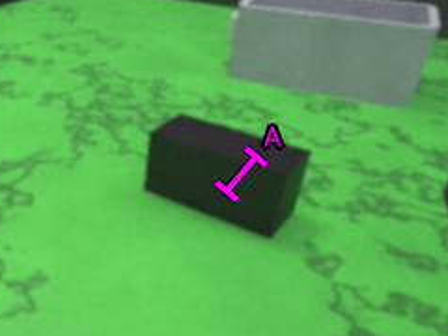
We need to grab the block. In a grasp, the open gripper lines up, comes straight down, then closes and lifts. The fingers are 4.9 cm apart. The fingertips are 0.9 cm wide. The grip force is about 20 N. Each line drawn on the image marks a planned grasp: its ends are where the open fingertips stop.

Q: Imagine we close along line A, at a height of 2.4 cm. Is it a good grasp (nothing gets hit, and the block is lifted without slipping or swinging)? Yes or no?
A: Yes
